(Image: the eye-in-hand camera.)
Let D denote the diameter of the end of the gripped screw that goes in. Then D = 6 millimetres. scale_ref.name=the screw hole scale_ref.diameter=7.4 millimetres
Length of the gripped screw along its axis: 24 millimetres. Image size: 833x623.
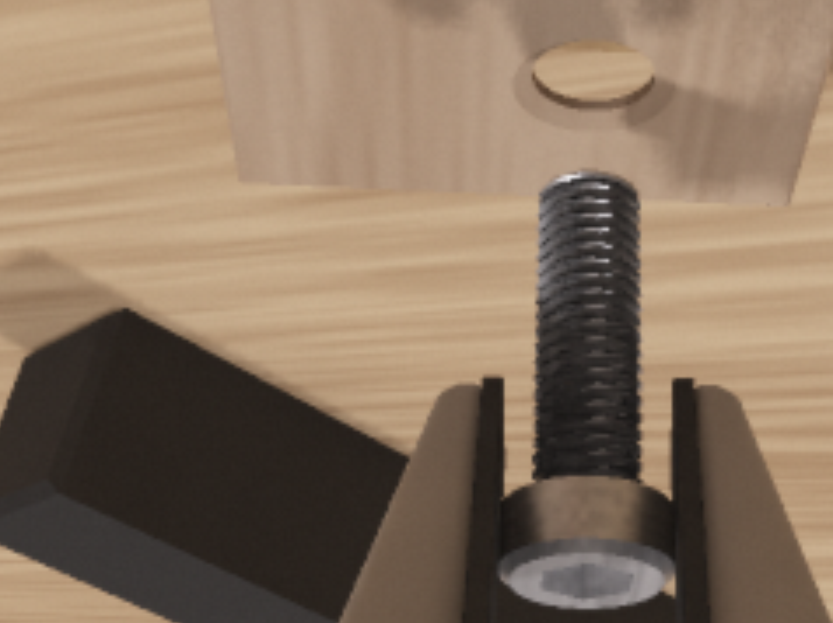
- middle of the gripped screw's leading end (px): [589, 195]
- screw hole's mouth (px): [593, 87]
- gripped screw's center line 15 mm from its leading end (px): [587, 432]
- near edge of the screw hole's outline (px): [594, 51]
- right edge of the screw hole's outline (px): [655, 88]
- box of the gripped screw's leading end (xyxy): [539, 168, 639, 220]
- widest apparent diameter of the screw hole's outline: 123 px
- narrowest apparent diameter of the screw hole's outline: 70 px
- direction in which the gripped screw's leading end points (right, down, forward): [0.00, -0.87, 0.49]
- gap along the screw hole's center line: 7.4 mm
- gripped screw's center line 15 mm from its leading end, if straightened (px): [586, 432]
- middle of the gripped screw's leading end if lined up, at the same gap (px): [592, 193]
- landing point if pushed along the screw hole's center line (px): [590, 89]
